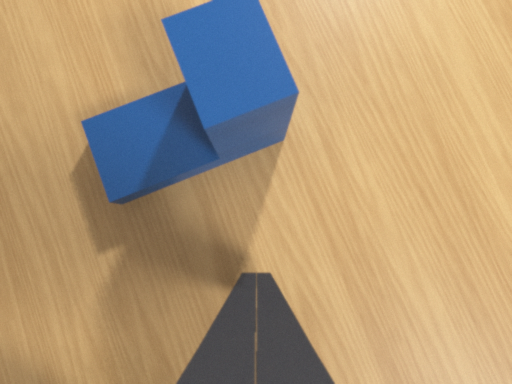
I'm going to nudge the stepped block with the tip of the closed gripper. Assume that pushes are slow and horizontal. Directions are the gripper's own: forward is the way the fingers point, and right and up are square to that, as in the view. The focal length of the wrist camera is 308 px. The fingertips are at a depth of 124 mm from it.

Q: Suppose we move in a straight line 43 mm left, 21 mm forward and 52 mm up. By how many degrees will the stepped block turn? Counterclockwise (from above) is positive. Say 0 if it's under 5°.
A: -30
